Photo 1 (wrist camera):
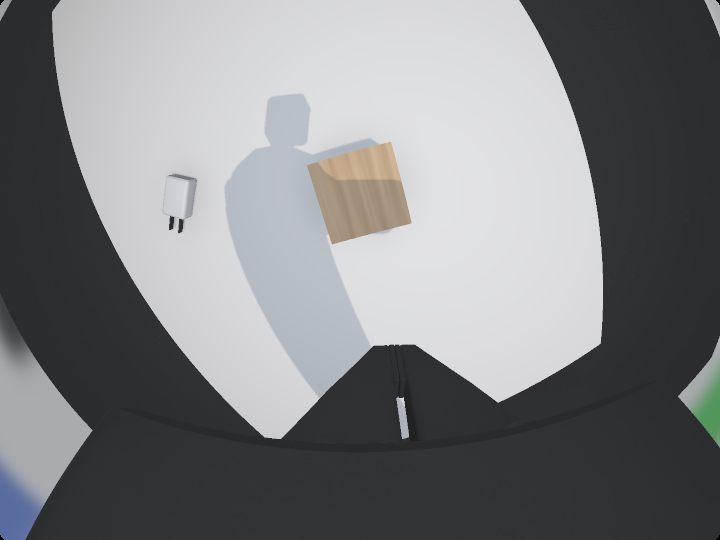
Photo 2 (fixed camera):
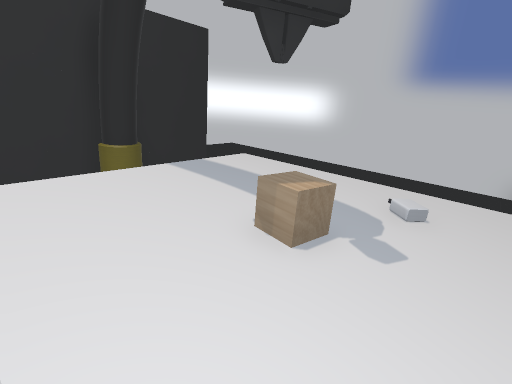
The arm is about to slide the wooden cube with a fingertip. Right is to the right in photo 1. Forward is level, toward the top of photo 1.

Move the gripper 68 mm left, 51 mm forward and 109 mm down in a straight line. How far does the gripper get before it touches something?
All the way
